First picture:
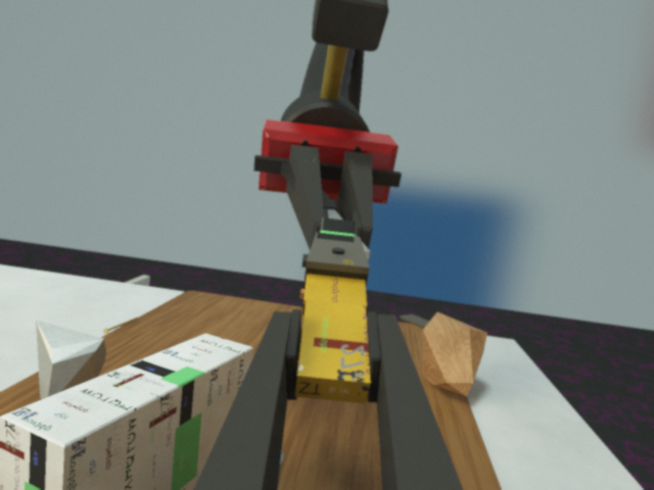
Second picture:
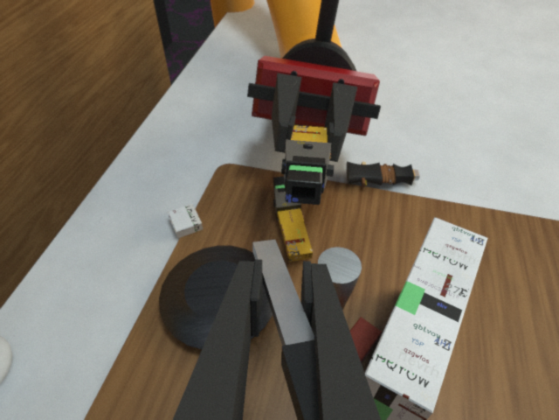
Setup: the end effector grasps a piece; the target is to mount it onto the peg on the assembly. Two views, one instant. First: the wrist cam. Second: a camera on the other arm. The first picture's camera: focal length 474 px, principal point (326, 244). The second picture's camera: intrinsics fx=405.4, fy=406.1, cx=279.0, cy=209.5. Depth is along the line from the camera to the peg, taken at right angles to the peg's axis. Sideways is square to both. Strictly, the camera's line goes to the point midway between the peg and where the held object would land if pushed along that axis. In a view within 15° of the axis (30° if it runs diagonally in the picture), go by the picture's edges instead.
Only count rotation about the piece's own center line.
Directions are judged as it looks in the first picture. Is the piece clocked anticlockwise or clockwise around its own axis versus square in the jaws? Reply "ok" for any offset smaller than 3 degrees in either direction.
clockwise
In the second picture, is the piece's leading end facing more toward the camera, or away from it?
toward
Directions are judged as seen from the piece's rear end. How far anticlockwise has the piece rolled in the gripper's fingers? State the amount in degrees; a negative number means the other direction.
-6
